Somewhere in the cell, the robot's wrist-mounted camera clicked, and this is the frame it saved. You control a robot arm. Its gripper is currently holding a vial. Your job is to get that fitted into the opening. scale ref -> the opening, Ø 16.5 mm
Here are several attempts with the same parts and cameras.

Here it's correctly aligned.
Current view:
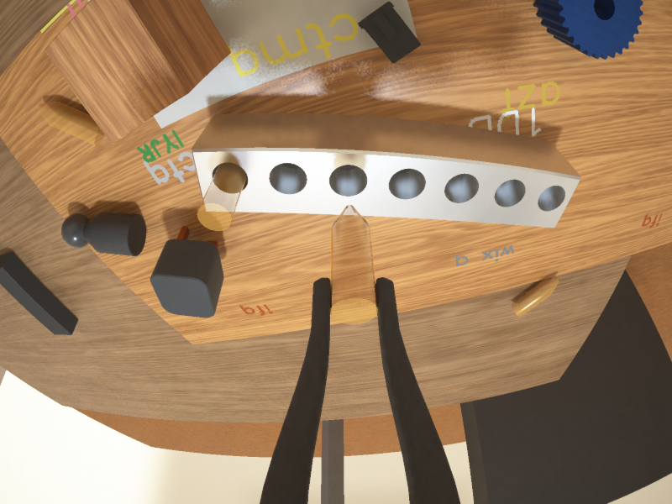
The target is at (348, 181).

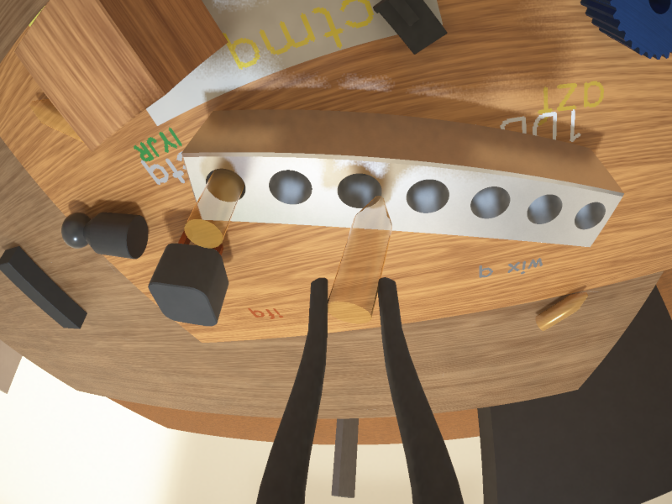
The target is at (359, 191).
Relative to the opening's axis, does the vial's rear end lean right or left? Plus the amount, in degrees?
Left, 11.8°

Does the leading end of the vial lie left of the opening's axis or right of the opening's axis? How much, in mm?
Right, 7.3 mm
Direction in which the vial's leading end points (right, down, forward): [0.26, -0.79, 0.55]

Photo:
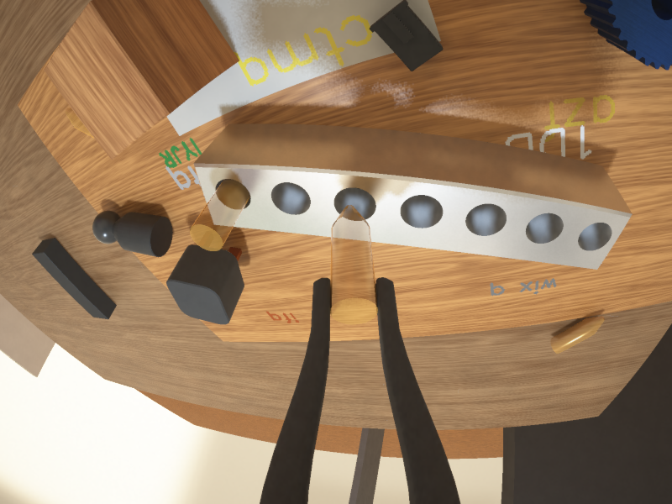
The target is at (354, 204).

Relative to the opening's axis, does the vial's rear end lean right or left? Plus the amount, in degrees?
Right, 10.4°

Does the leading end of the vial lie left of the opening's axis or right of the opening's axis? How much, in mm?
Left, 1.6 mm
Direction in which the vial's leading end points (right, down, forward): [0.00, -0.72, 0.69]

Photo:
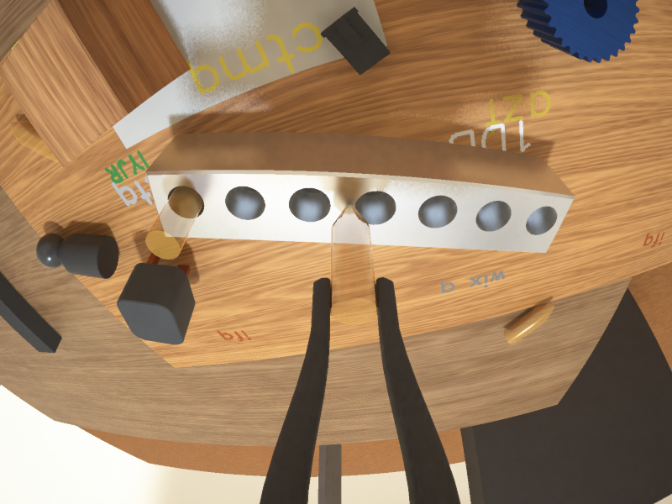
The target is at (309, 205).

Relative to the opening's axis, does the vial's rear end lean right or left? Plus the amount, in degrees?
Right, 0.5°

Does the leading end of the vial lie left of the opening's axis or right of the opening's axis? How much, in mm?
Right, 15.5 mm
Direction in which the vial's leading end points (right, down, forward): [0.00, -0.72, 0.69]

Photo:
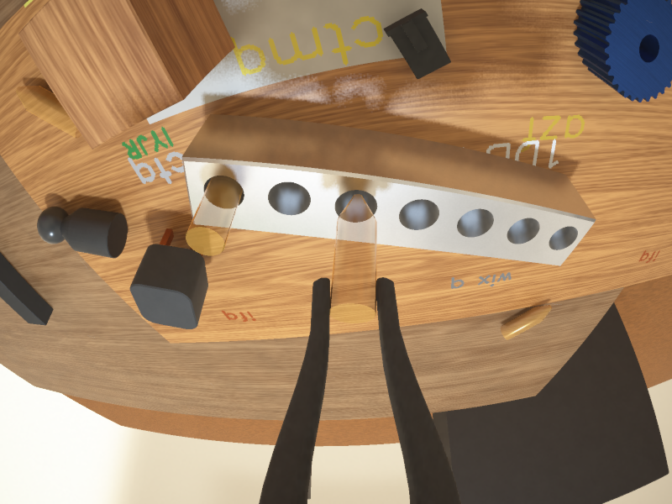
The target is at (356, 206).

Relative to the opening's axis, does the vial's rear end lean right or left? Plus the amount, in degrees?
Left, 3.7°

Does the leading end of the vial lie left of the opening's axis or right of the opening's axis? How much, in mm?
Right, 0.9 mm
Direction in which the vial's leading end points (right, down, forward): [0.07, -0.82, 0.57]

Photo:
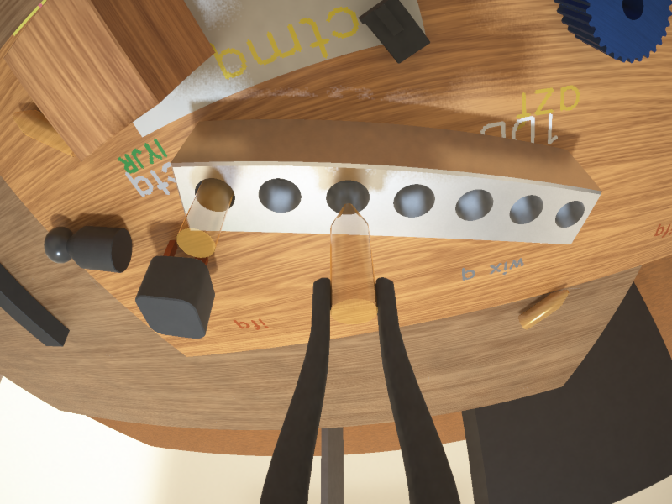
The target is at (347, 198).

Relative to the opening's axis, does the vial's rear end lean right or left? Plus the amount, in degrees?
Right, 0.4°
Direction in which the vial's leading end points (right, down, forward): [-0.01, -0.74, 0.68]

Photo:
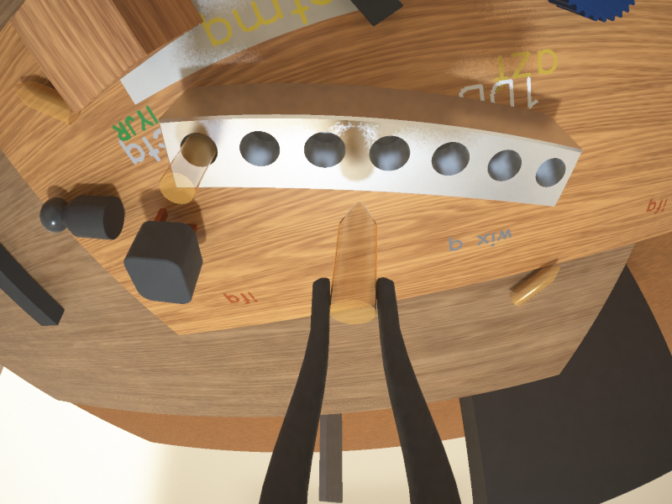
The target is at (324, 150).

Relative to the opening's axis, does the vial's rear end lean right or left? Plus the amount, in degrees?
Left, 5.1°

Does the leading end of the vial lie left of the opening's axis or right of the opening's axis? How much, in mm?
Right, 12.9 mm
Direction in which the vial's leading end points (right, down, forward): [0.09, -0.75, 0.66]
